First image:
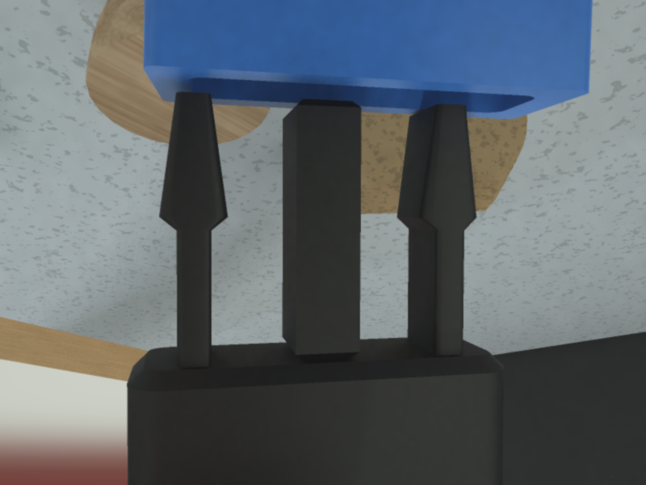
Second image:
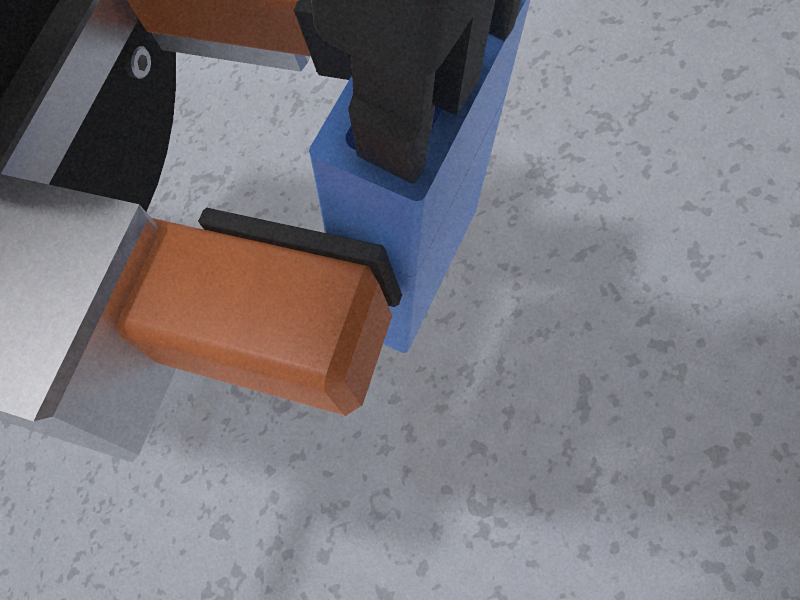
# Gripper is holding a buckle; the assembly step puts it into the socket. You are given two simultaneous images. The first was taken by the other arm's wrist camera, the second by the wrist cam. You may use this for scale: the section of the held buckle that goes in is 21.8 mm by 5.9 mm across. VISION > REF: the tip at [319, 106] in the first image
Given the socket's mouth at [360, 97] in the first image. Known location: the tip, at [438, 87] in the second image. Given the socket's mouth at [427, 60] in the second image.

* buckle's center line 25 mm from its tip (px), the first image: [318, 458]
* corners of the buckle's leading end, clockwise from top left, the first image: [175, 91], [468, 104], [434, 118], [177, 107]
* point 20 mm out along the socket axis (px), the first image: [352, 392]
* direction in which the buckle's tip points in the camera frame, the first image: [0.00, -1.00, -0.03]
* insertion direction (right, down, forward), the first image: [0.03, -1.00, -0.03]
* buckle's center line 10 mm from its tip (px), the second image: [447, 9]
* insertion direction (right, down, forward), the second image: [-0.01, 0.33, 0.94]
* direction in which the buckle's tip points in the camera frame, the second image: [-0.02, 0.35, 0.94]
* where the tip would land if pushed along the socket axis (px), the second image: [437, 89]
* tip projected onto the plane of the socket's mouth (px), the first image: [320, 101]
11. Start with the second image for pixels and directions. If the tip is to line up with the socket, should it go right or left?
left
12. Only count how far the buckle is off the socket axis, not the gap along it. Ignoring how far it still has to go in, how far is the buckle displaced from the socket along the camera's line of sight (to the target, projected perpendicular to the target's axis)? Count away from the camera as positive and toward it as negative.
-3 mm
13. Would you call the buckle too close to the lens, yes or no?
Yes
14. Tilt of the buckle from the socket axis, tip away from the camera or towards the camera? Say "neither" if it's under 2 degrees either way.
neither
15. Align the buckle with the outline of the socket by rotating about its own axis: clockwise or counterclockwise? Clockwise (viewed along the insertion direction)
counterclockwise
